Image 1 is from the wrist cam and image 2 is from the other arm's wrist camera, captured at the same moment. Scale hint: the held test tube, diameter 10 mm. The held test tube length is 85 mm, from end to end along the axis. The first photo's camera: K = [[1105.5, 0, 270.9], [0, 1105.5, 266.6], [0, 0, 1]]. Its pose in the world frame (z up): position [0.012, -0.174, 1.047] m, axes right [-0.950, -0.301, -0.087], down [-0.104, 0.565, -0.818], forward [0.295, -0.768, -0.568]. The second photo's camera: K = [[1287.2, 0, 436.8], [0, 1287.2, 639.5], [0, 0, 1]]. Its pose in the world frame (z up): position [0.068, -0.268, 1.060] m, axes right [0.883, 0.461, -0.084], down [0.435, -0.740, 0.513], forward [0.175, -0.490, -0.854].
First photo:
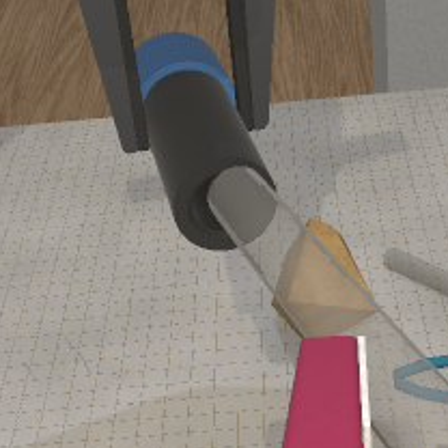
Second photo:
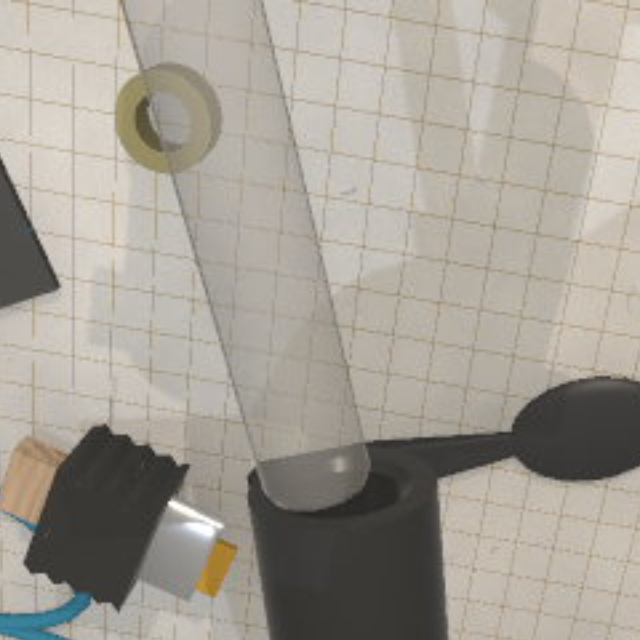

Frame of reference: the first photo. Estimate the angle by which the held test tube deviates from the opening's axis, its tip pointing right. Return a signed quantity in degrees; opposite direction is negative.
-7
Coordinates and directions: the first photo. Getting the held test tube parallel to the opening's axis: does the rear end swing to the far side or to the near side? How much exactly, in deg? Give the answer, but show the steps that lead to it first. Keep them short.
Tip at (235, 193)
50 mm back along its center line: (347, 329)
If it were straight, that would be at (314, 370)
The difference has a component of 22.3 px to the near side
At about 6.11 px/mm, that's 22.3 / 6.11 = 3.6 mm
Its rear end leans asin(3.6 / 50) = 4° that way, so its tip points to the far side
Final answer: Far side, 4 degrees
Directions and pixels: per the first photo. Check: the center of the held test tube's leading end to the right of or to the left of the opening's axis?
Right
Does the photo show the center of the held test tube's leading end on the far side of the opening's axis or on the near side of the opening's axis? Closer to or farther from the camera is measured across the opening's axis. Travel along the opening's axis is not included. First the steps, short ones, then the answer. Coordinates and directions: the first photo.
The first photo: tip at (235, 193), opening at (225, 204)
The second photo: tip at (318, 483), opening at (342, 486)
Let g be the gap along the axis, d the offset away from the first photo's camera, and s the offset to the right in the first photo
s ≈ 2.3 mm
In the first photo it looks -1.2 mm out along the axis: 0.5 g + 0.86 d - 0.01 s = -1.2
In the second photo it looks 0.4 mm out along the axis: 0.9 g + 0.43 d - 0.02 s = 0.4
Solving: g = 1.6 mm, d = -2.3 mm
Final answer: Near side
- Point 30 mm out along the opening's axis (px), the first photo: (265, 300)
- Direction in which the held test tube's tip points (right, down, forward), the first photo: [-0.31, -0.40, 0.86]
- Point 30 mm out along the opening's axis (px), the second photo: (304, 151)
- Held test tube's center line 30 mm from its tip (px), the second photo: (231, 152)
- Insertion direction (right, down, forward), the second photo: [0.06, 0.84, 0.54]
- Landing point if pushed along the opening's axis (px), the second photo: (320, 499)
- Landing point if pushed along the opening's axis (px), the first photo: (233, 188)
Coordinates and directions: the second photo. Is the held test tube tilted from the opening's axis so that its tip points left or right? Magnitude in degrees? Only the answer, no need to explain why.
Right, 7 degrees
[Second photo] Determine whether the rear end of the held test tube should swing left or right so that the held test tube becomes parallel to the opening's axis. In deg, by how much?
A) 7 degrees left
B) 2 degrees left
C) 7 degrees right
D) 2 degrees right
C
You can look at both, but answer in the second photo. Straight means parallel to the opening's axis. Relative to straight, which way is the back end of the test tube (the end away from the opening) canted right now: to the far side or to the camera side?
Camera side
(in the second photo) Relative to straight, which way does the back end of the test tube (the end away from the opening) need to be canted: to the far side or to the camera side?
Far side
